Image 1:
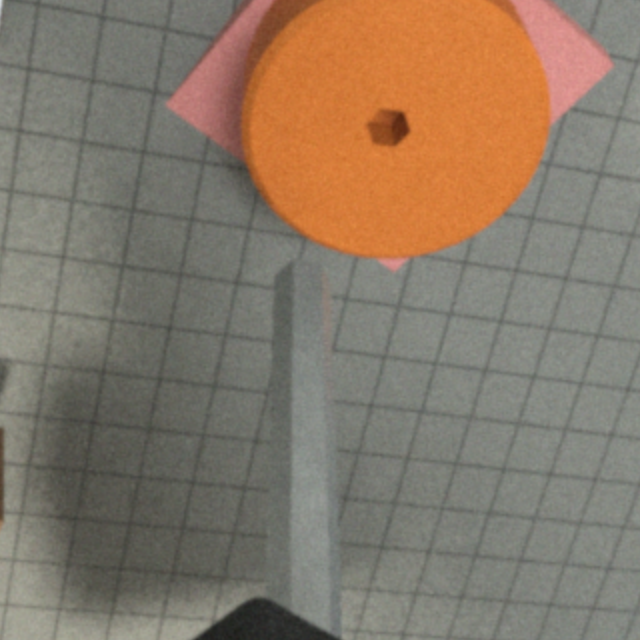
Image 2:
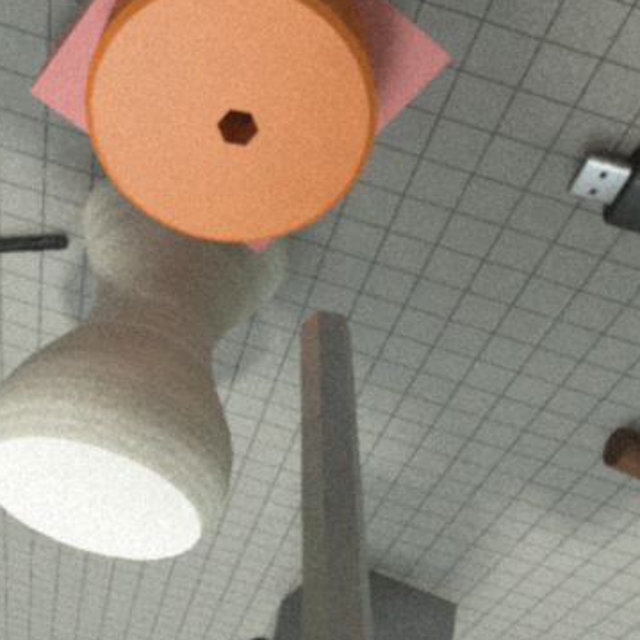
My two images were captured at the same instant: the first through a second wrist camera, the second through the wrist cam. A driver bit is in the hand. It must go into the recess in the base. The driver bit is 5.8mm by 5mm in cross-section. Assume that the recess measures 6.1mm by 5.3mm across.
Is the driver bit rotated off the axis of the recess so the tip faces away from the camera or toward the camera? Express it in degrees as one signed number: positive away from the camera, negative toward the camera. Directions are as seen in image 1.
-3
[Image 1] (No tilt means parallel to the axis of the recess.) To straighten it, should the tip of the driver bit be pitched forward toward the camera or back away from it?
The tip should be pitched back away from the camera.
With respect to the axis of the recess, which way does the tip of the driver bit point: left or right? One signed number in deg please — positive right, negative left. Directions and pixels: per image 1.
1
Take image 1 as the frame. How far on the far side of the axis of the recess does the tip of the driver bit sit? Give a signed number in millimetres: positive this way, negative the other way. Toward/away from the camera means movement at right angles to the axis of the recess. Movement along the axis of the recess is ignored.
-5.0
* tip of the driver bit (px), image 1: x=302, y=278
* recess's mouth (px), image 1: x=388, y=127
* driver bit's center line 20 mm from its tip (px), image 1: x=302, y=413
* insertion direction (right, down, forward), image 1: [0.01, -0.59, 0.81]
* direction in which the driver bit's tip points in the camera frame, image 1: [0.03, -0.62, 0.78]
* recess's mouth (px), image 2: x=237, y=127
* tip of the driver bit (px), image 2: x=325, y=328
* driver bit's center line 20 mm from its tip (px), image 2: x=330, y=447
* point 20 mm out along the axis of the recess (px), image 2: x=228, y=202
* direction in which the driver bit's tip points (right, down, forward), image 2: [0.03, -0.62, 0.78]
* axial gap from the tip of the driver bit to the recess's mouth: 40.9 mm
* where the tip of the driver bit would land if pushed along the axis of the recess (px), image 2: x=324, y=150
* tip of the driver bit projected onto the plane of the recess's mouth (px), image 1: x=296, y=104
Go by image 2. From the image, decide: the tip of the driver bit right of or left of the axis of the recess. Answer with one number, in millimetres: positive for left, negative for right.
-12.3
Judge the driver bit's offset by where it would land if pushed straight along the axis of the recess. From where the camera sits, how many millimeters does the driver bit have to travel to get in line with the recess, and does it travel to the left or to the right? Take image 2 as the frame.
12.3 mm, to the left
